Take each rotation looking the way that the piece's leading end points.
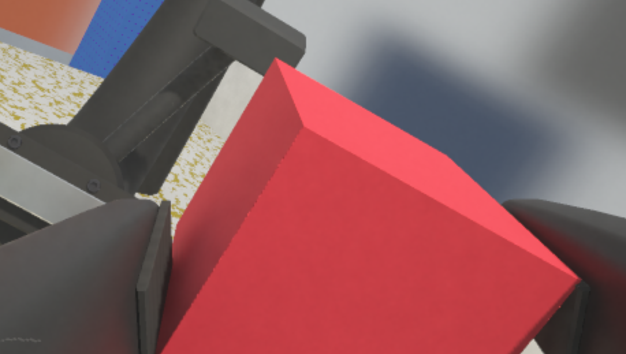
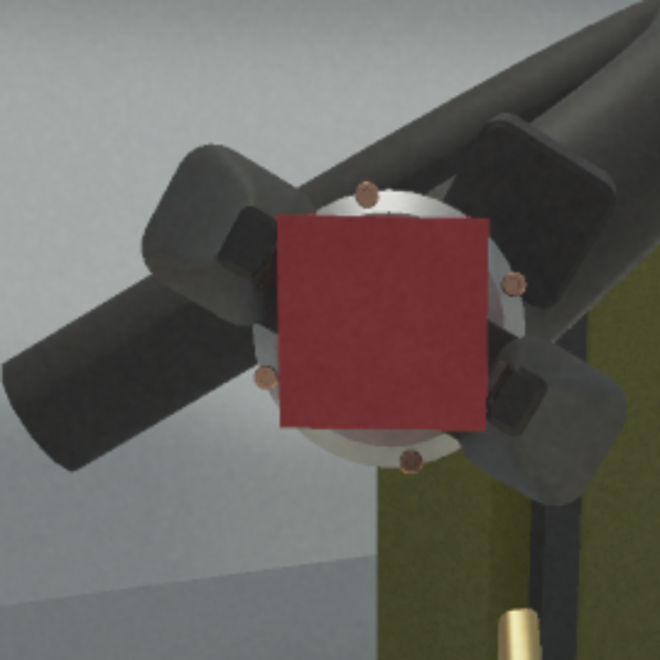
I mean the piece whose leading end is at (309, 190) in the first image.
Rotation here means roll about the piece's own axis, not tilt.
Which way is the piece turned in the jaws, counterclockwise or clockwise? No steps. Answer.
Clockwise
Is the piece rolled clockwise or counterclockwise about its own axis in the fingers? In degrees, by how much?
Clockwise, 30 deg
